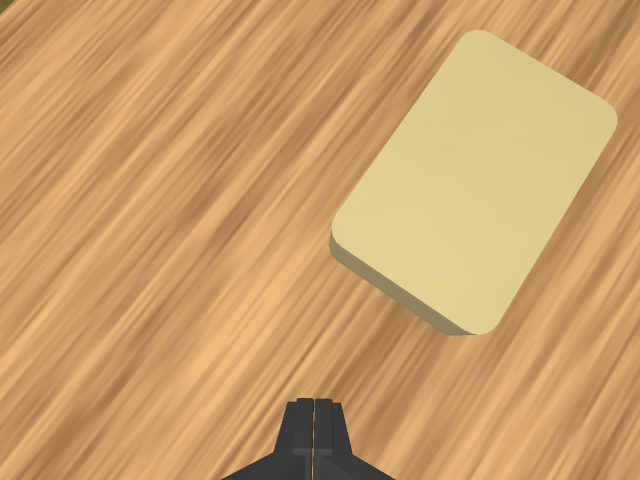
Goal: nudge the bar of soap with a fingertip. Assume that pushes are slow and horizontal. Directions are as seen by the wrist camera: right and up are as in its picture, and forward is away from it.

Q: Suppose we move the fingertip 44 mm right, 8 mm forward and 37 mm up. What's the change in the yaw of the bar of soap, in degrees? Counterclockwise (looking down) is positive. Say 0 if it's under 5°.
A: 14

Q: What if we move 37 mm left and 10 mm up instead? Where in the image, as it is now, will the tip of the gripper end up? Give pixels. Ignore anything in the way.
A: (176, 385)
